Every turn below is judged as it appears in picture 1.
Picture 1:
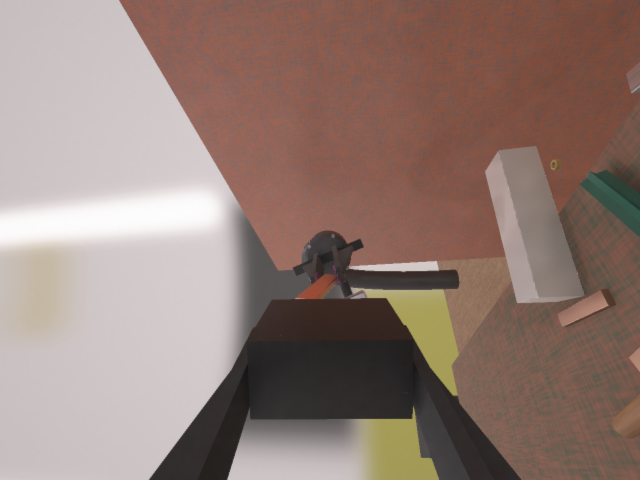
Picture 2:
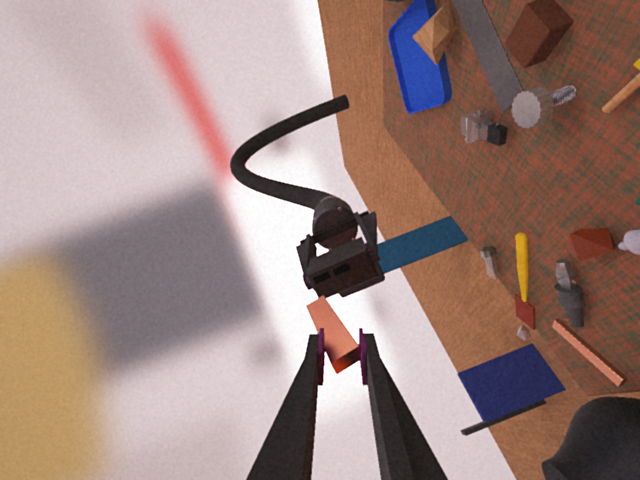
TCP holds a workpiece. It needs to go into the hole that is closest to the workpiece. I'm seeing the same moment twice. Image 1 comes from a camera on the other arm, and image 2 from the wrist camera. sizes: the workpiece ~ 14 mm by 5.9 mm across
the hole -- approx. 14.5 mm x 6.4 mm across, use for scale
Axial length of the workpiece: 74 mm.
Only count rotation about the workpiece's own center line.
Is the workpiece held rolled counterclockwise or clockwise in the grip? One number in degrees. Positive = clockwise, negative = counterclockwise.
25
